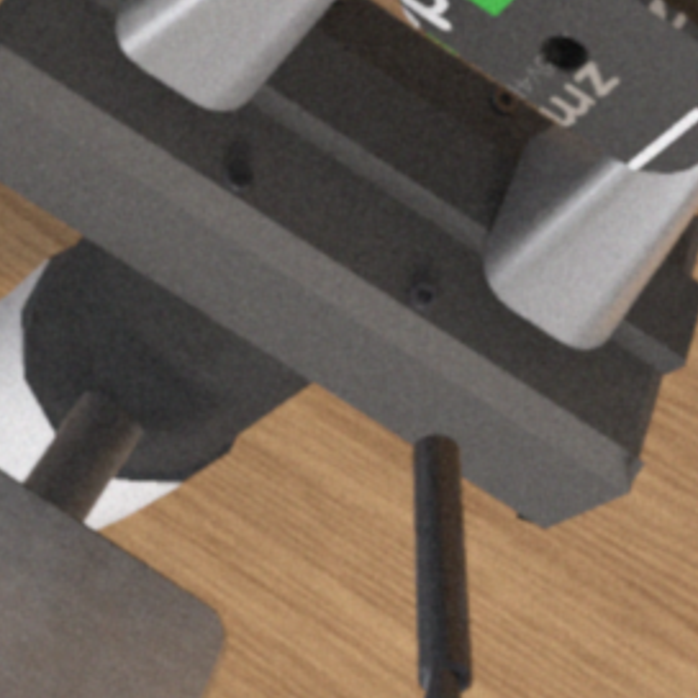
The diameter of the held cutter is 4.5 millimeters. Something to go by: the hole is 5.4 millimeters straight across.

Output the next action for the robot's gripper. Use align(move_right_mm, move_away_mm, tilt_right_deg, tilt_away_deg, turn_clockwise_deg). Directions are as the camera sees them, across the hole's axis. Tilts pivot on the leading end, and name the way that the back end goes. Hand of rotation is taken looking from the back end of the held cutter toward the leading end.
align(0.2, -2.0, -14, 13, 0)

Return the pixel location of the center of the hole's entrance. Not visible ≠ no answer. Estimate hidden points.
(564, 54)

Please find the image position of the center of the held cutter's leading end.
(436, 448)

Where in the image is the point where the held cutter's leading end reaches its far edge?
(432, 462)

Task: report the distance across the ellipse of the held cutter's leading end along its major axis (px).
39 px

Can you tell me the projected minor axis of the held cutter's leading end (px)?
28 px

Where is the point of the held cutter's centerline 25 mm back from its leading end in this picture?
(445, 675)

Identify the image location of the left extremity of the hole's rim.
(542, 47)

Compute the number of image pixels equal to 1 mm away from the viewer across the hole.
6.4

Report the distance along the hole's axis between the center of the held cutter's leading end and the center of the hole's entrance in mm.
56 mm

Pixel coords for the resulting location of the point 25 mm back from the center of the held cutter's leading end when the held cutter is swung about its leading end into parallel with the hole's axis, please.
(358, 692)

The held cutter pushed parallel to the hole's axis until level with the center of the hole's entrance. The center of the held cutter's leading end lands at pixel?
(558, 66)
